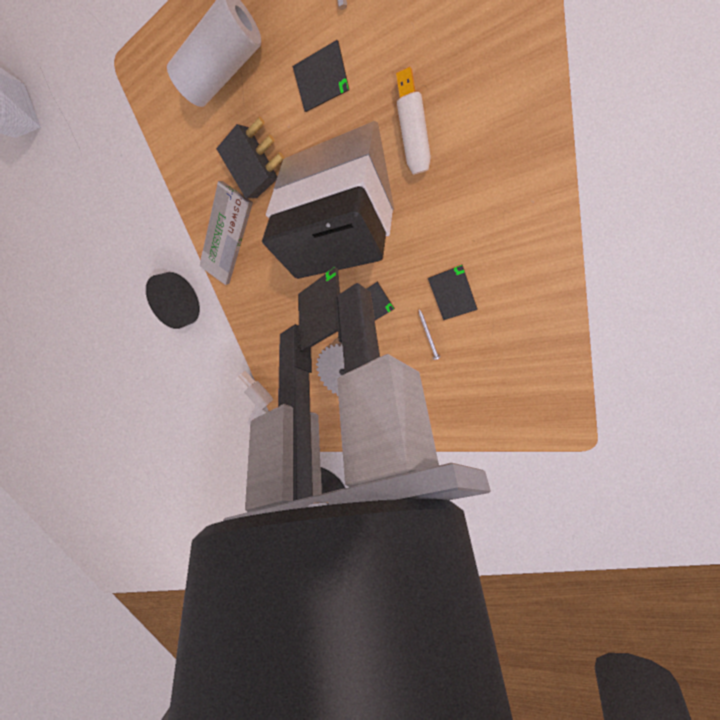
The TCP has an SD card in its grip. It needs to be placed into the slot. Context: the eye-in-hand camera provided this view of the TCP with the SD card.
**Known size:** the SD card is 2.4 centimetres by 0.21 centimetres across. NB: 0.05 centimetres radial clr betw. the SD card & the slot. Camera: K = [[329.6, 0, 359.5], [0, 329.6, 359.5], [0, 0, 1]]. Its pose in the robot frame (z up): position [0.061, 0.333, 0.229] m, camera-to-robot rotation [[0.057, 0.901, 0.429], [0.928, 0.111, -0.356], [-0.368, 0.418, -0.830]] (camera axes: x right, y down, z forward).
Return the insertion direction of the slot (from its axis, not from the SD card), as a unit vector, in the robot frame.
[-0.63, -0.13, -0.76]
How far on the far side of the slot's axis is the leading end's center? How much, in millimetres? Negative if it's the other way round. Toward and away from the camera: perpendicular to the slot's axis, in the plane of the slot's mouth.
-12
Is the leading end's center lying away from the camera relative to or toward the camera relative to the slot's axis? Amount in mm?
toward, 12 mm
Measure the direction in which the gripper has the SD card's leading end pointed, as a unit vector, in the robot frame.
[-0.58, -0.36, -0.73]
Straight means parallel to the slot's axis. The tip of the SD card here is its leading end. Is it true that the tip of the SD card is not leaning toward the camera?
Yes
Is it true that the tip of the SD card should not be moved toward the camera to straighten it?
No
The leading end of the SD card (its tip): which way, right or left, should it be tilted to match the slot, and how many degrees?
Right, 11°
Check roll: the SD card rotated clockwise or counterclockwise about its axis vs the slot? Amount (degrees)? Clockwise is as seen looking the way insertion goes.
counterclockwise, 15 deg
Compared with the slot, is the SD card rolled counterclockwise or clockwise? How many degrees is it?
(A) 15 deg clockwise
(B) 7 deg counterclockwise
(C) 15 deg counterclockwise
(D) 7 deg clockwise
C
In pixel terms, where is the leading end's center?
(317, 281)
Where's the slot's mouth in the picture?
(332, 230)
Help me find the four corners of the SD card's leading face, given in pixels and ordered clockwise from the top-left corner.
(298, 293), (334, 266), (338, 268), (301, 295)
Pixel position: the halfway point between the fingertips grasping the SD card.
(322, 315)
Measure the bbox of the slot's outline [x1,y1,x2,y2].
[311, 223, 353, 238]
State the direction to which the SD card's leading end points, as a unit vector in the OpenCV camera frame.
[-0.10, -0.87, 0.49]
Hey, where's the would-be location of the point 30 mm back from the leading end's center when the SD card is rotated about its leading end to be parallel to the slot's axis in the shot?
(304, 339)
